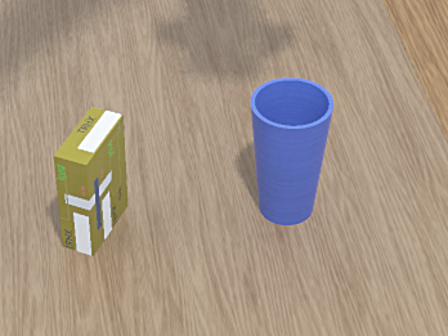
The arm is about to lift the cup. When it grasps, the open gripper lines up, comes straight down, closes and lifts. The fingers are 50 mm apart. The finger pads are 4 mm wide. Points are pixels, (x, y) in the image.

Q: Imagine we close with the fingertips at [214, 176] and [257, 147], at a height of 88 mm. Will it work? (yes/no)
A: no
